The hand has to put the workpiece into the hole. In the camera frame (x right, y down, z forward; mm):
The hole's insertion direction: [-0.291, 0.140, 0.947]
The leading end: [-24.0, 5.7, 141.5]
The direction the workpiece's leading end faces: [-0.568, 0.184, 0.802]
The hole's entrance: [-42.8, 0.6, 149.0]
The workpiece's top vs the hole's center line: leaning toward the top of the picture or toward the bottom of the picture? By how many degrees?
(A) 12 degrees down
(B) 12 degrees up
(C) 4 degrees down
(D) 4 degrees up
D
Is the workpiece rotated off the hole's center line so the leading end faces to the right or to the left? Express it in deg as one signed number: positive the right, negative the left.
-18
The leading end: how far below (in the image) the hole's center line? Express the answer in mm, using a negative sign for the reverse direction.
6.1
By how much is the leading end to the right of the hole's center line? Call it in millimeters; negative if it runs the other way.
16.1
